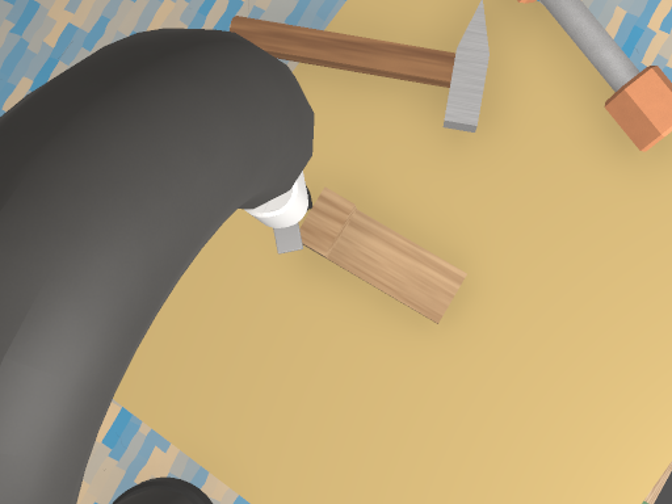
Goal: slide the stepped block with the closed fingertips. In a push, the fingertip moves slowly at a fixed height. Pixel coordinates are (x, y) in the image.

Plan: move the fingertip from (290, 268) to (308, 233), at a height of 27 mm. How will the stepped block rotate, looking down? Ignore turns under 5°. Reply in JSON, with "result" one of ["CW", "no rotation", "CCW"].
{"result": "CW"}
